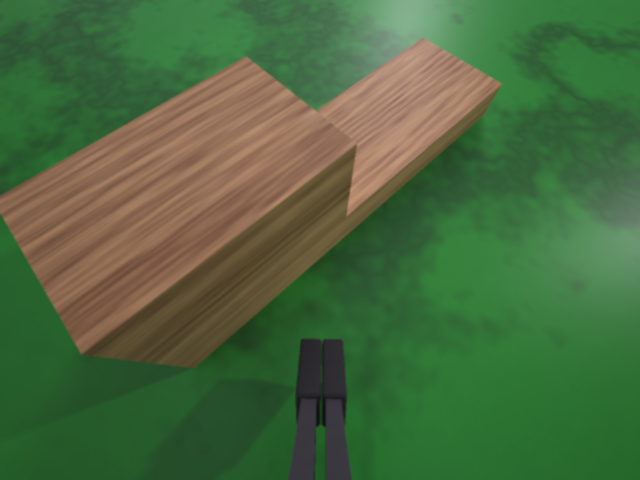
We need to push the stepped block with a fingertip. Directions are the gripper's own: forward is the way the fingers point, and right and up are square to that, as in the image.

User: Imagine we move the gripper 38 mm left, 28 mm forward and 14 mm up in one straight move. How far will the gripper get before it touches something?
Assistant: About 19 mm
